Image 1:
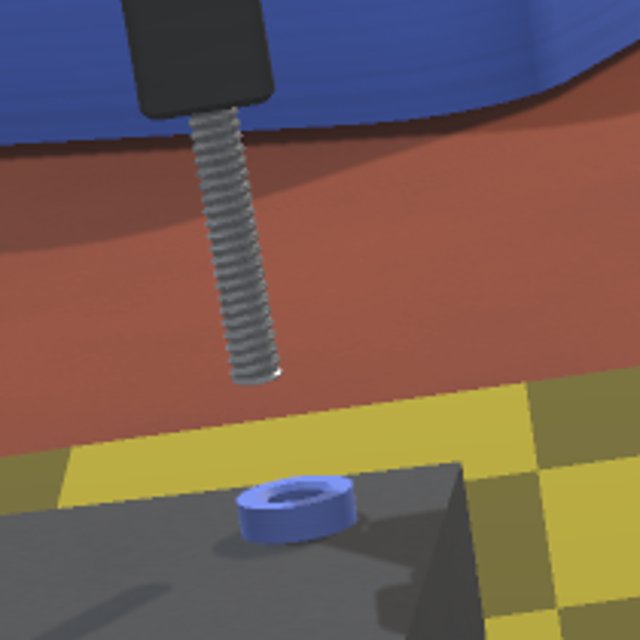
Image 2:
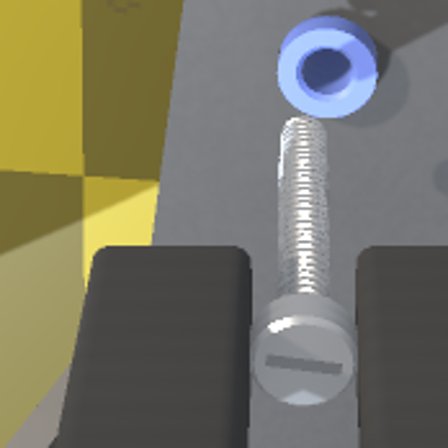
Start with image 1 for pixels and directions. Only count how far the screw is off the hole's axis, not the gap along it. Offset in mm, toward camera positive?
-1.2 mm
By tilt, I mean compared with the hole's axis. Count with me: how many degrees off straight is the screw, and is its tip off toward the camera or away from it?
3 degrees, away from the camera.
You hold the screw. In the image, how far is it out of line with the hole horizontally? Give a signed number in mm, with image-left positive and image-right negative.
+1.1 mm
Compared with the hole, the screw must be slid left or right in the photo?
Right
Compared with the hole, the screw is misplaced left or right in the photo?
Left
